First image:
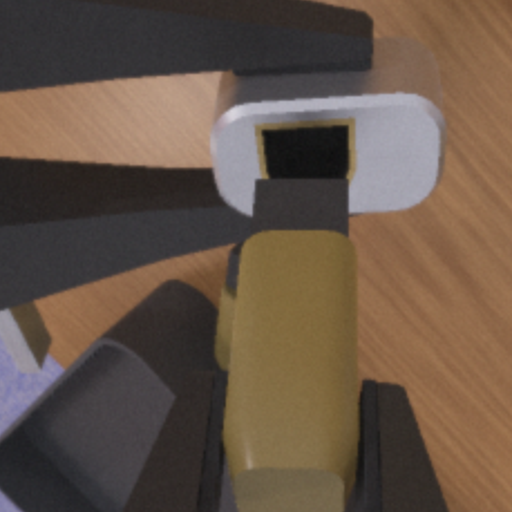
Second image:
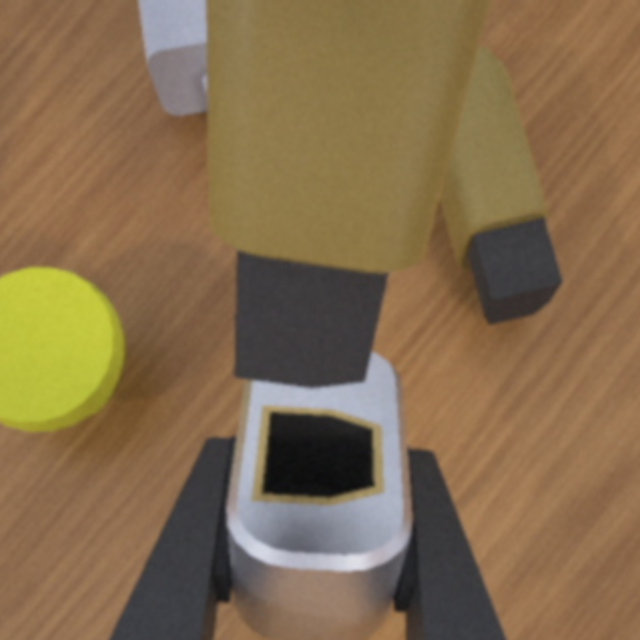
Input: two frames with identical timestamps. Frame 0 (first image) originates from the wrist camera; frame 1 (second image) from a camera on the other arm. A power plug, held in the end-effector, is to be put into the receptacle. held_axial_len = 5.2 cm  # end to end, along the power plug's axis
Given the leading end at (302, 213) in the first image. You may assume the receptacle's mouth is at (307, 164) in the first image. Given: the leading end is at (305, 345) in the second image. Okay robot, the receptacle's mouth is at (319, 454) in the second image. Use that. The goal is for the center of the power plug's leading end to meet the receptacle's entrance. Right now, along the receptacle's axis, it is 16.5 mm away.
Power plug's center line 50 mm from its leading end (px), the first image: (290, 485)
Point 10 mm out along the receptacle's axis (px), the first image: (305, 200)
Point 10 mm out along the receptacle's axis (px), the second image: (324, 392)
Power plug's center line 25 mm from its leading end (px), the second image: (337, 81)
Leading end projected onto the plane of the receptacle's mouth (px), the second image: (300, 453)
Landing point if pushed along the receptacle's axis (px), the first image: (305, 151)

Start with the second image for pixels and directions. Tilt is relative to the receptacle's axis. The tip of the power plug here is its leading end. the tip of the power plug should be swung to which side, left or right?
right

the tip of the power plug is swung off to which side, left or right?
left

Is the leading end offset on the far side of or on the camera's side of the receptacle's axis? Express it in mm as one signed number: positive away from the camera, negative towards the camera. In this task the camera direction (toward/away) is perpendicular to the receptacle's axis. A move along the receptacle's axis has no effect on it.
-0.2

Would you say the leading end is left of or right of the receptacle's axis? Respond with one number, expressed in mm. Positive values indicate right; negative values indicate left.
-2.5

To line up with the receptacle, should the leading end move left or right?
Right

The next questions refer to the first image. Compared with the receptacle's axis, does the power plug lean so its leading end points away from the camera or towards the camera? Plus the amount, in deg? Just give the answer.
Towards, 3°

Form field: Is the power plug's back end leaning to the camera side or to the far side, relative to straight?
The back end leans 3° to the far side.

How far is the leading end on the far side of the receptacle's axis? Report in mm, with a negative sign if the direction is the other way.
-2.5

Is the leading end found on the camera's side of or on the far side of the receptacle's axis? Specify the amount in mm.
Camera's side, 2.5 mm
